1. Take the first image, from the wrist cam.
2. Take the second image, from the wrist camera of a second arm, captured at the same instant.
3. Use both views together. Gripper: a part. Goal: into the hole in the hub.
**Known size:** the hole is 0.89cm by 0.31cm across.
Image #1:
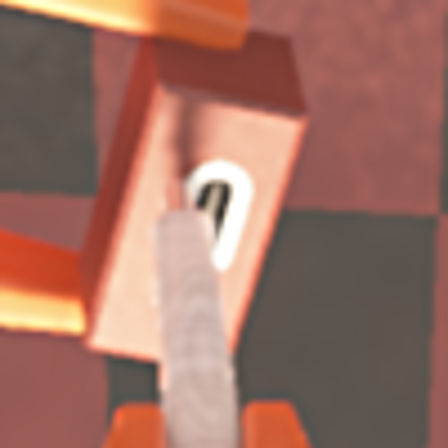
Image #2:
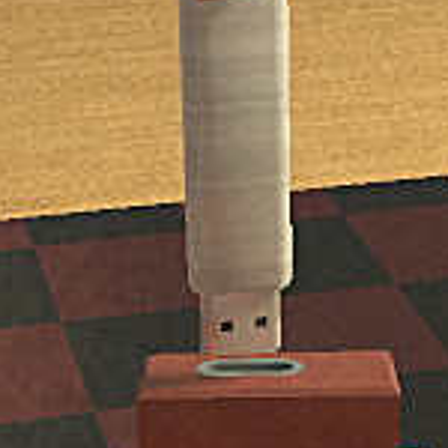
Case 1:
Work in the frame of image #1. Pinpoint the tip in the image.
[180, 220]

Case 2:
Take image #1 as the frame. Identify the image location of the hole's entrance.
[209, 220]

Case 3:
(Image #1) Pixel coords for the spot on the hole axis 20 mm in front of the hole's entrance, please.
[227, 342]

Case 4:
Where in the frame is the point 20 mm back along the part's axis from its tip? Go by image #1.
[192, 342]

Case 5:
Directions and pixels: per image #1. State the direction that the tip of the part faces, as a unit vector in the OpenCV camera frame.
[-0.02, -0.52, 0.86]

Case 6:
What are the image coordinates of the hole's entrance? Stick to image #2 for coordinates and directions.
[250, 367]

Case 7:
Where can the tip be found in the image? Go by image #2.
[241, 351]

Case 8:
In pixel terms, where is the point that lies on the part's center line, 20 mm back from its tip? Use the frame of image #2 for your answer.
[236, 159]

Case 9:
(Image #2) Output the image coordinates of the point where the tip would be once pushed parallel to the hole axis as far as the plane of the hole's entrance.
[241, 376]

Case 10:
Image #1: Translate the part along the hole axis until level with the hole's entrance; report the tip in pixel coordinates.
[178, 205]

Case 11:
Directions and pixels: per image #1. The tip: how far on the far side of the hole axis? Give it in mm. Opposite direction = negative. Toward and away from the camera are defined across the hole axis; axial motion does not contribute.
-1.9

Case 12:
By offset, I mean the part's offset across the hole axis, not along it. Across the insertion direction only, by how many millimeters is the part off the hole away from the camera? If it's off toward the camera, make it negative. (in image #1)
-1.9 mm

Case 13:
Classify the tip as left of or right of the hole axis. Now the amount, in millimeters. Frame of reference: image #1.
2.5 mm left

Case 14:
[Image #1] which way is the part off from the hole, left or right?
left

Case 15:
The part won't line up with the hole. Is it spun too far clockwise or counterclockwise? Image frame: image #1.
It's spun 18° too far counterclockwise.

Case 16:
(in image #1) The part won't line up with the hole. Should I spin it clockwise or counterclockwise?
Spin it 18° clockwise.
